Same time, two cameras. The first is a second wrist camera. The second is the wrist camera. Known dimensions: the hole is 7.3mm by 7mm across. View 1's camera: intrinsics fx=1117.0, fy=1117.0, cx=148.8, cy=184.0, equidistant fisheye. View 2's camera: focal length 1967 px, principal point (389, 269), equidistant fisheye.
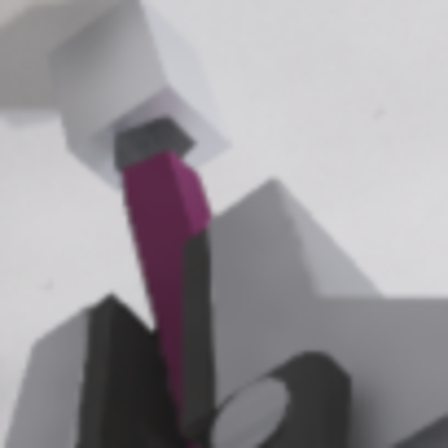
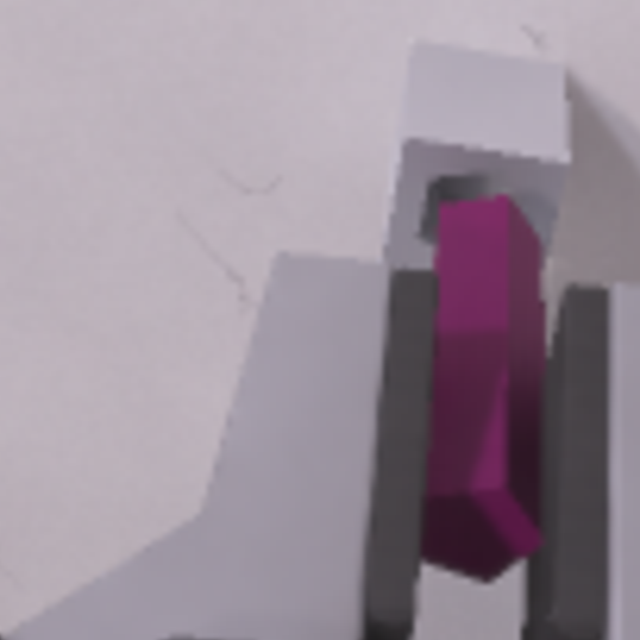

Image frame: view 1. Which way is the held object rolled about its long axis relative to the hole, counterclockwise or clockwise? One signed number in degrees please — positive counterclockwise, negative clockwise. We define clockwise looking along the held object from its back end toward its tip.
+4
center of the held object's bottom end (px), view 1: (156, 181)
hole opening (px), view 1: (152, 149)
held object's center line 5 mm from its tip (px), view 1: (169, 225)
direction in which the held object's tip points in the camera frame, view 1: [-0.19, -0.69, 0.70]
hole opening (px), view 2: (473, 217)
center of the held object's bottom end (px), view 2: (484, 238)
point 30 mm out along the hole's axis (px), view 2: (465, 542)
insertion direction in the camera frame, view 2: [0.05, -0.56, 0.83]
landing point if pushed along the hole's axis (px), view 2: (485, 212)
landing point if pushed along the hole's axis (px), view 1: (149, 156)
